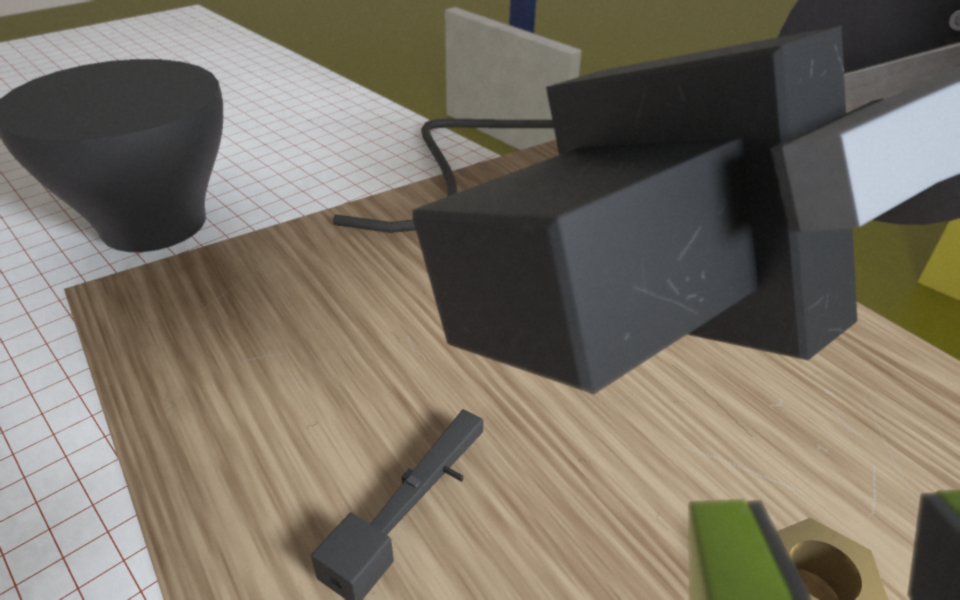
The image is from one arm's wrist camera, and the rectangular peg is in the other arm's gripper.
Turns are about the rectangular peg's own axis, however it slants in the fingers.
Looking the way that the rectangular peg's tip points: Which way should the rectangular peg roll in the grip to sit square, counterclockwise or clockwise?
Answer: clockwise
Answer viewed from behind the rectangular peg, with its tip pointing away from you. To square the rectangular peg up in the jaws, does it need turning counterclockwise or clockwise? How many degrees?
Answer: clockwise, 7.8°
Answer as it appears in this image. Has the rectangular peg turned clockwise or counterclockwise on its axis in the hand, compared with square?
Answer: clockwise
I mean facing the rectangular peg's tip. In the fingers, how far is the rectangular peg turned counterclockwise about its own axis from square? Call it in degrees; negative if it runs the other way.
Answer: -7.8
